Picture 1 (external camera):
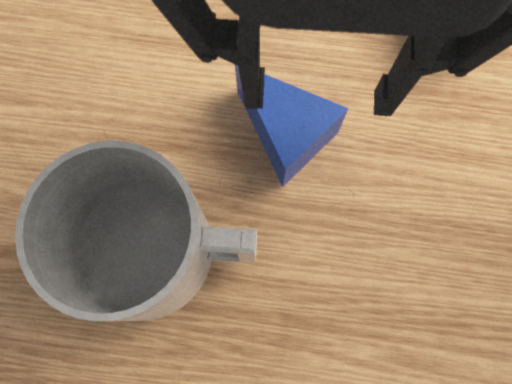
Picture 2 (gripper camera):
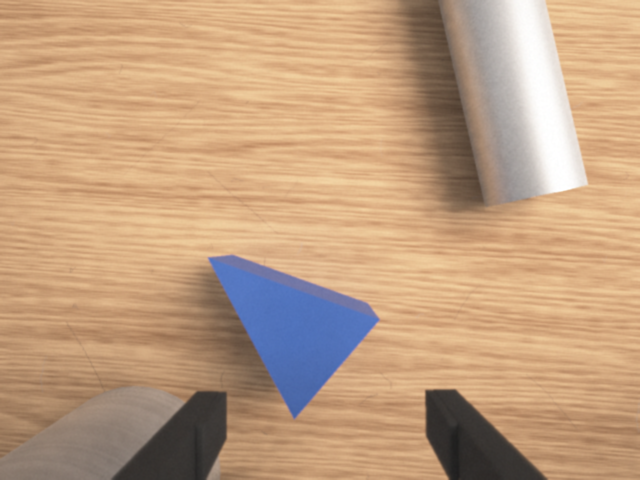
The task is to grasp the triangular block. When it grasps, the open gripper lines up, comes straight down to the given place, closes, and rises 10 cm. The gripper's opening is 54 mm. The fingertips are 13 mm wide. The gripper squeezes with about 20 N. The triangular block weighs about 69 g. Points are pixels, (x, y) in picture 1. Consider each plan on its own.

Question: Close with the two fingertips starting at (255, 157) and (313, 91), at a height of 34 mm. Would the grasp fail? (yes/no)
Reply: no

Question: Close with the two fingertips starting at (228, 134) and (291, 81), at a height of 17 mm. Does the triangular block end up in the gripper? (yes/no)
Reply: yes
